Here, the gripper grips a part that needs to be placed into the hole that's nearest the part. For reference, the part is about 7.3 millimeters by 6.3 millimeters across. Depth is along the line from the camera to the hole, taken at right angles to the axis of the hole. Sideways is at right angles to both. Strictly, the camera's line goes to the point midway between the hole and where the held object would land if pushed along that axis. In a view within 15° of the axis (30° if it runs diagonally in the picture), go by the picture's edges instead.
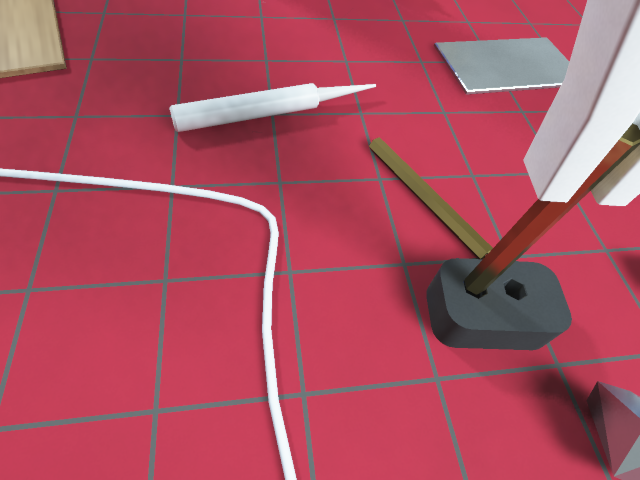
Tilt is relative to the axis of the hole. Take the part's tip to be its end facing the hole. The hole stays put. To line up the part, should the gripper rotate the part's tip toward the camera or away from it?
Rotate the tip 3° toward the camera.
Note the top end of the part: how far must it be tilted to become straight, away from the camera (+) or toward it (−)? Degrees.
3°
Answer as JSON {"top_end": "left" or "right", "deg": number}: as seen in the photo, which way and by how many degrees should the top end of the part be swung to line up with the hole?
{"top_end": "left", "deg": 3}
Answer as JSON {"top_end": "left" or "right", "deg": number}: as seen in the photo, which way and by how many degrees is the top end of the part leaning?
{"top_end": "right", "deg": 3}
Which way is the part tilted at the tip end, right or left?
Left
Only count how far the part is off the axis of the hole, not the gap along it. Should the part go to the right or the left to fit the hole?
It should go to the right.
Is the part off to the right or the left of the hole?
It's off to the left.
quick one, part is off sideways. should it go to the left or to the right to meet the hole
to the right
